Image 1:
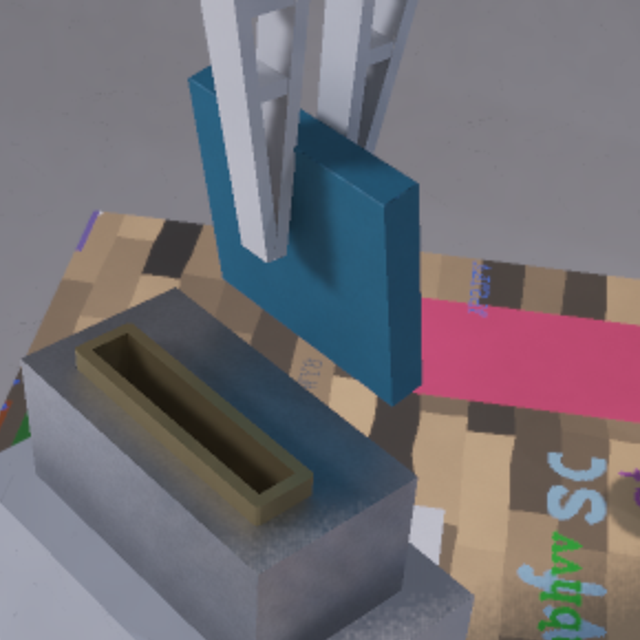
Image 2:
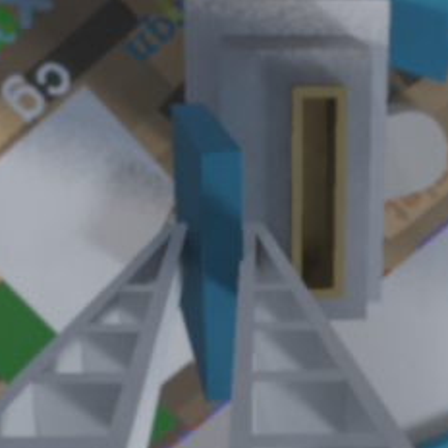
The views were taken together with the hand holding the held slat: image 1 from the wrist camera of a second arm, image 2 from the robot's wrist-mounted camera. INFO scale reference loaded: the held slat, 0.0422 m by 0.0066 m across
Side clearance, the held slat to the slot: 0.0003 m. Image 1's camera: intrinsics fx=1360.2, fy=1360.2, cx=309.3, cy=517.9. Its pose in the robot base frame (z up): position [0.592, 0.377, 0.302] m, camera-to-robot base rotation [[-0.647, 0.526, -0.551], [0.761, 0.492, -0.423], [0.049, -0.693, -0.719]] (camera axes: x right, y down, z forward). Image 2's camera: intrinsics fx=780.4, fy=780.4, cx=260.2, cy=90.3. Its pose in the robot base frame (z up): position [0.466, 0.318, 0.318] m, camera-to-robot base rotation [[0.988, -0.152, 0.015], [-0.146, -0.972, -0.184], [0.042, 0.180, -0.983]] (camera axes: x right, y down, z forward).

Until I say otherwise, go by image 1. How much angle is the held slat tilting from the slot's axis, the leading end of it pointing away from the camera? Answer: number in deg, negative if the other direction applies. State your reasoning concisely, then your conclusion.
If it were straight, the held slat would be seen about 52° from end-on
It's seen about 45° from end-on
Its back end leans 52 - 45 = 7° towards the camera, so its leading end points away from the camera
So: 7
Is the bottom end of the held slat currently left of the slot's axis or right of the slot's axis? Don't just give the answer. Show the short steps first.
Leading end at (318, 330), slot at (189, 408)
Gap along the axis ≈ 2.2 mm
Pushed straight in, it lands at (317, 340)
Its miss has a component of 126.5 px right
Scale that way ≈ 6.17 px/mm
Offset = 126.5 / 6.17 = 20.5 mm
So: Right
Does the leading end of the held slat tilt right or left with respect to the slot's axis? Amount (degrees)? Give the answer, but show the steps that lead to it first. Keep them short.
Leading end at (318, 330)
30 mm back along its center line: (303, 187)
If it were straight, that would be at (329, 171)
The difference has a component of 25.4 px left
At about 6.69 px/mm, that's 25.4 / 6.69 = 3.8 mm
Its back end leans asin(3.8 / 30) = 7° that way, so its leading end points right
So: 7 degrees right
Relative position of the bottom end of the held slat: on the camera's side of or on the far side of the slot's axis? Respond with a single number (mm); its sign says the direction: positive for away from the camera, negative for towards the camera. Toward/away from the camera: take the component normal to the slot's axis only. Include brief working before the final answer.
Image 1: leading end at (318, 330), slot at (189, 408)
Image 2: leading end at (190, 202), slot at (318, 195)
Let g be the gap along the axis, d the offset away from image 1's camera, and s the offset to the right in image 1
s ≈ 20.5 mm
In image 1 it looks 12.7 mm out along the axis: 0.75 g + 0.66 d - 0.04 s = 12.7
In image 2 it looks -25.8 mm across the axis (right is positive): -0.87 d - 0.49 s = -25.8
Solving: g = 2.1 mm, d = 18.1 mm
So: 18.1
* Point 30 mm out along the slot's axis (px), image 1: (186, 249)
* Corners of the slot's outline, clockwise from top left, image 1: (91, 349), (127, 332), (295, 473), (259, 494)
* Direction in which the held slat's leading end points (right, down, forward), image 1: [0.08, 0.60, 0.80]
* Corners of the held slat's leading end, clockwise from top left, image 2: (171, 104), (203, 102), (207, 295), (177, 298)
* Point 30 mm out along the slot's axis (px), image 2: (338, 248)
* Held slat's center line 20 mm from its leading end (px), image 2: (204, 235)
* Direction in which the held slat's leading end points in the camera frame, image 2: [-0.22, -0.16, 0.96]
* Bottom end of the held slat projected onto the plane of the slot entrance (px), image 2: (190, 199)
